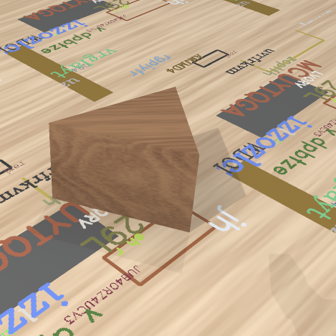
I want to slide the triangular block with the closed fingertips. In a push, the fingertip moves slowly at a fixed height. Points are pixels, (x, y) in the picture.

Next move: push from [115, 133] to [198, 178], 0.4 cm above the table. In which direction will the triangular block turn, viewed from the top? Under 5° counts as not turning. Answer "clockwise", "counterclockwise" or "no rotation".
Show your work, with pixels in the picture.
In the picture, it goes mostly right.
The center of mass is at [138, 158]. Projected to the push's height, it's at [137, 187].
The push's line passes above the center of mass.
Pushing right, above the center of mass, turns it clockwise.
Answer: clockwise
